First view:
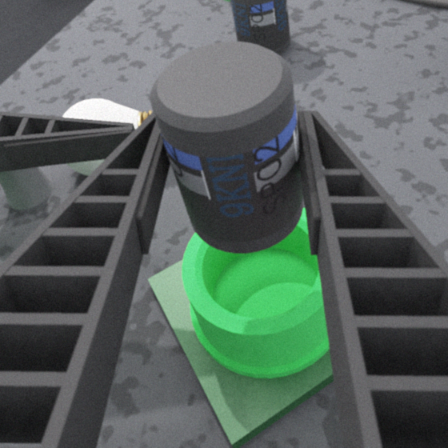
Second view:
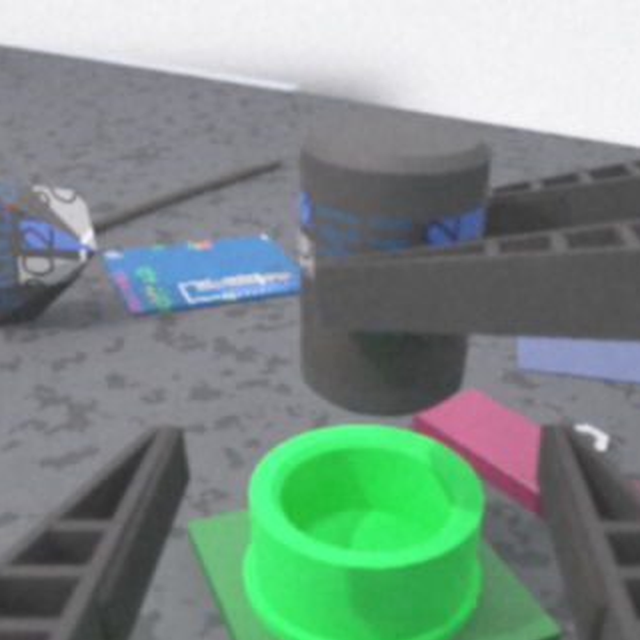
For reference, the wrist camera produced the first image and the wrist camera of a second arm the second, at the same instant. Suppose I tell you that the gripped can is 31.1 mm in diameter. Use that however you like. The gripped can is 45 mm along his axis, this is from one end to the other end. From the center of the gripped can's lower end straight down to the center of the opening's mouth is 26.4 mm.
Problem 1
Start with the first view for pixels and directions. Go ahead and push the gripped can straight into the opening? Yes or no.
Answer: Yes. It's lined up and straight, so slide it straight in.

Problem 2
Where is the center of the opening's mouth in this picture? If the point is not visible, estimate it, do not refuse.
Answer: (258, 259)

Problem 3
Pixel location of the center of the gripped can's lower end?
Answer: (247, 209)

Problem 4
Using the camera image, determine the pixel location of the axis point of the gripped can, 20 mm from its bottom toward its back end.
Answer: (236, 158)

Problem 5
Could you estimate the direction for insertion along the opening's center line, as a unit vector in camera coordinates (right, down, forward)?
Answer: [0.14, 0.73, 0.67]

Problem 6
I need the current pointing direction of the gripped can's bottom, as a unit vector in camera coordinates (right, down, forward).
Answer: [0.14, 0.73, 0.67]

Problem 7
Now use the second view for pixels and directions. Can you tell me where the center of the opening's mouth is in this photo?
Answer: (367, 488)

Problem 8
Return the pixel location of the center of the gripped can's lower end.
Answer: (381, 379)

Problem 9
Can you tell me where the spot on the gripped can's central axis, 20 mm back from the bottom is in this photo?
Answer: (387, 280)

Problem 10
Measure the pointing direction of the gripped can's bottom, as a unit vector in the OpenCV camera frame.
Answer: [-0.05, 0.81, 0.58]

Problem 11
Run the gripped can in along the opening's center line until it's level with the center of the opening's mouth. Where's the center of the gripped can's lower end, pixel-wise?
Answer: (375, 489)

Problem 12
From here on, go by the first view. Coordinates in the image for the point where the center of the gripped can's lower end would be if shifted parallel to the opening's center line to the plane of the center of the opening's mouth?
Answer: (258, 263)
